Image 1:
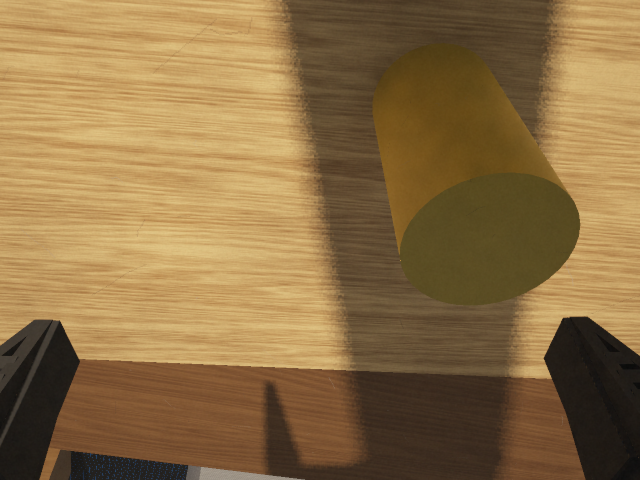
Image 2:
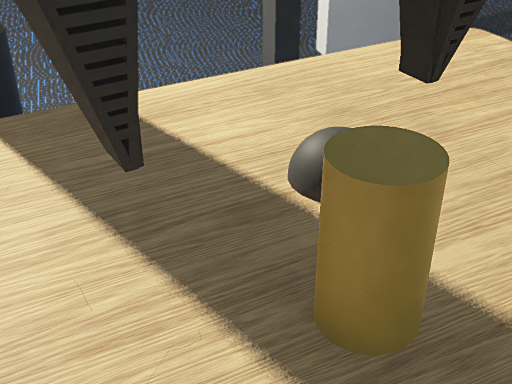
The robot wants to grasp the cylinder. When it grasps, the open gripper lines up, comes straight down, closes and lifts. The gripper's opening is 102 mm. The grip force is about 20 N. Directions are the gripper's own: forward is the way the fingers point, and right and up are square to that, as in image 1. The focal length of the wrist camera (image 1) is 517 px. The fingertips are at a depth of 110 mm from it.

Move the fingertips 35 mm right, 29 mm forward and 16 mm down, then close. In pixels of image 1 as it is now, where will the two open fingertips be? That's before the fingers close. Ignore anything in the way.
[253, 290] and [621, 288]

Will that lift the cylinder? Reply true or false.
false
